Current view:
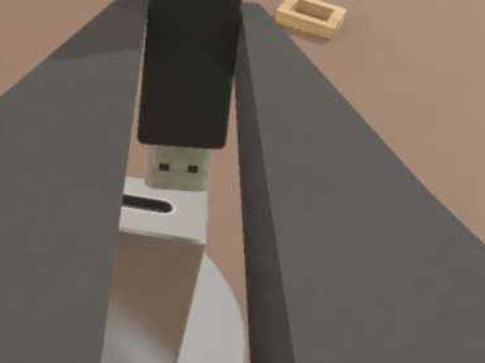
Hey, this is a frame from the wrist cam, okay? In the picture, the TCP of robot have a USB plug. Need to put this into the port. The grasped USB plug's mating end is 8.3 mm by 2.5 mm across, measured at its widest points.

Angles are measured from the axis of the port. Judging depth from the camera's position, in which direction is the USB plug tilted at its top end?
Away from the camera's position
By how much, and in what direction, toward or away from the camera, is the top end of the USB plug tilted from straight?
4.6° away from the camera
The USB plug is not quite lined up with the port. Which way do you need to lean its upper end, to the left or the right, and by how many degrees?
To the right, 5.8°
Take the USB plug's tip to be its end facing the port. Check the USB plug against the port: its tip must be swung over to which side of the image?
Left
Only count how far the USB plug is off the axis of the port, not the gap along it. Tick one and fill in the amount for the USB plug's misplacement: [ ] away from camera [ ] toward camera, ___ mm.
Toward camera, 12.8 mm
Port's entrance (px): x=142, y=203
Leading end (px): x=176, y=186
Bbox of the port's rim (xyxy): [111, 194, 172, 213]
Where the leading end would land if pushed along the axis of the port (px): x=159, y=262
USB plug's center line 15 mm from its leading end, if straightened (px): x=198, y=85
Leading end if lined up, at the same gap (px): x=156, y=132
